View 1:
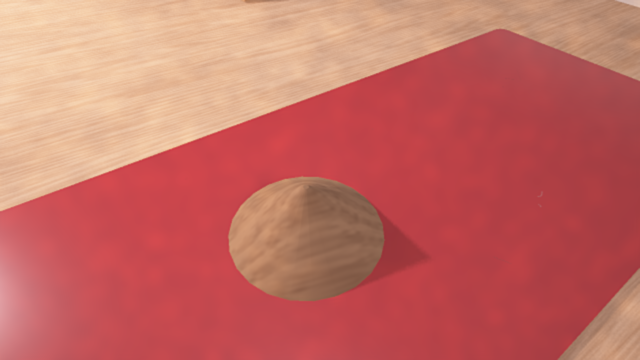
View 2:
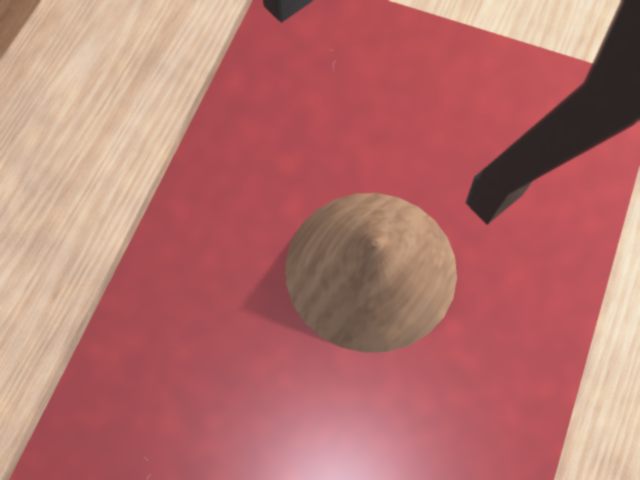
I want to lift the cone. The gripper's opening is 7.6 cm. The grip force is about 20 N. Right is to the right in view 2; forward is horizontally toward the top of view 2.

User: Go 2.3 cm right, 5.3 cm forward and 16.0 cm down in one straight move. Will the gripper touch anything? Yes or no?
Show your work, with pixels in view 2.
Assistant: Path of the gripper's tip: (386, 95) to (408, 184)
Height above the table: 17.6 cm to 1.7 cm
Nothing is in the way.
Answer: No
